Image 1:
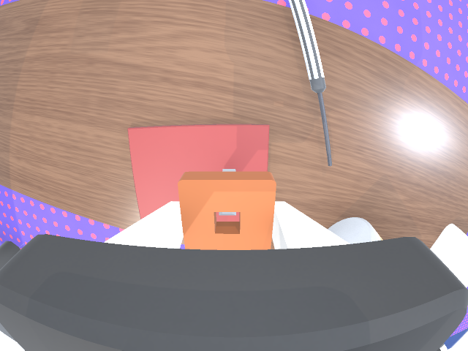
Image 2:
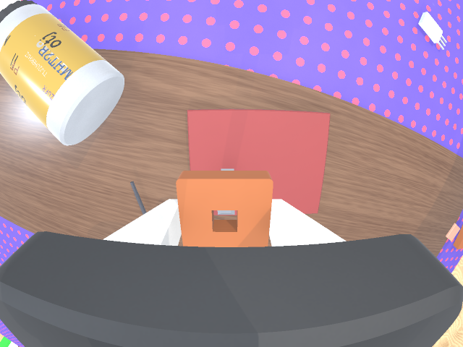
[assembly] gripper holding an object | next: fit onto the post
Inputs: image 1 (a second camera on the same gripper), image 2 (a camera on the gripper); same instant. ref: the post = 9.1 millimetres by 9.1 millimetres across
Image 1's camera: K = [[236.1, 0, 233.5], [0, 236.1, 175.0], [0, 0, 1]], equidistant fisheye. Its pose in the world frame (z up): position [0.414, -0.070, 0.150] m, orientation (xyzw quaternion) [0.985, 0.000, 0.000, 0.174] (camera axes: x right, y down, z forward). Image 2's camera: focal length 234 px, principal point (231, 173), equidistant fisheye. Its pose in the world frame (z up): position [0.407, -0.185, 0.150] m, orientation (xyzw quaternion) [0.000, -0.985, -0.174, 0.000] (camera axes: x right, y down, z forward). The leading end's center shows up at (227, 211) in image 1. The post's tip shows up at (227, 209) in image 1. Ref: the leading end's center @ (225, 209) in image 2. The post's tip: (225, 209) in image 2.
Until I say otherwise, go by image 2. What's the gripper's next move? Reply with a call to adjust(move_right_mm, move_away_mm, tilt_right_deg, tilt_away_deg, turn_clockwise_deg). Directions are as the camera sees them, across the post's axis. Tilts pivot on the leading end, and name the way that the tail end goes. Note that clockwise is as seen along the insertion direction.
adjust(0.3, 0.3, 0, 0, 0)
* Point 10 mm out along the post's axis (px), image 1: (226, 219)
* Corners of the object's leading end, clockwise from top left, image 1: (182, 171), (272, 171), (267, 245), (189, 244)
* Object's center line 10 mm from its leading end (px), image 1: (227, 221)
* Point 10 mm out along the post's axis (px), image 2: (225, 219)
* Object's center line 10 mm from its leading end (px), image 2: (224, 220)
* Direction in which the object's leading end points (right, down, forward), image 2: [0.00, -0.34, 0.94]
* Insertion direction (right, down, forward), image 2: [0.00, -0.34, 0.94]
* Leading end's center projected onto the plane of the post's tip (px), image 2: (225, 208)
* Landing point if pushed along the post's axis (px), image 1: (227, 210)
